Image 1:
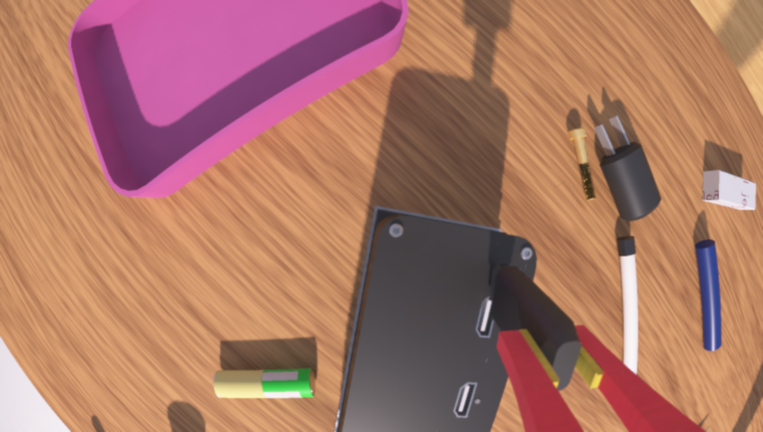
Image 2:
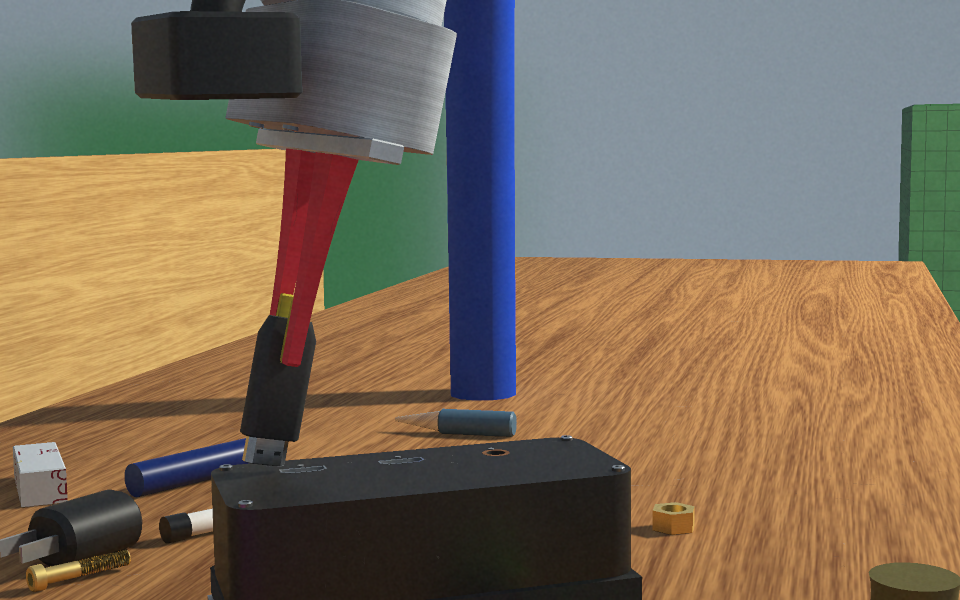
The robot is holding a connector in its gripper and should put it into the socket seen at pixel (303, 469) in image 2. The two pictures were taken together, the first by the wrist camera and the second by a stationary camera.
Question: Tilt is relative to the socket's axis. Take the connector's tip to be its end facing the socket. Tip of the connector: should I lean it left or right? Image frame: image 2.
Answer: Right.
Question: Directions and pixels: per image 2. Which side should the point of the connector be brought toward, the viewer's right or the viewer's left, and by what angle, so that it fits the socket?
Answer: The viewer's right, 12°
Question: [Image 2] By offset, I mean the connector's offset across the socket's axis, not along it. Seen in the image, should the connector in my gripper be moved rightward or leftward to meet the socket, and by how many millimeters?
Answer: Rightward, 12.9 mm
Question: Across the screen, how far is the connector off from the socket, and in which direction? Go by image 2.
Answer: 12.9 mm to the left
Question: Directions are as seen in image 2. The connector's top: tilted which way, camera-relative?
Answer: Away from the camera.
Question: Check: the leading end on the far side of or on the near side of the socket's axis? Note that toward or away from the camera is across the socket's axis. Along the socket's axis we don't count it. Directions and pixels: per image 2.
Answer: near side
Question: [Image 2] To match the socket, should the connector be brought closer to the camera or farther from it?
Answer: Farther
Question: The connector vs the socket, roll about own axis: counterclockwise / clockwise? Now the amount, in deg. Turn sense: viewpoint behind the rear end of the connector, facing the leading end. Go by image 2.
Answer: 10° counterclockwise
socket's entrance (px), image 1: (486, 316)
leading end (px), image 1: (496, 282)
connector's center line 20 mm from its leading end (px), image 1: (518, 309)
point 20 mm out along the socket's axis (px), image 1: (507, 334)
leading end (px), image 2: (264, 463)
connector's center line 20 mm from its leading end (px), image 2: (274, 404)
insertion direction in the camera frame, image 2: [0.01, 0.99, 0.12]
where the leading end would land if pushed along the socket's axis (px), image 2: (264, 473)
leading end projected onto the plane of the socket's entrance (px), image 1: (493, 280)
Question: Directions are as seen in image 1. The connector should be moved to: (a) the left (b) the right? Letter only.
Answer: a
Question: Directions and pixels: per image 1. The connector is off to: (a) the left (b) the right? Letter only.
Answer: b
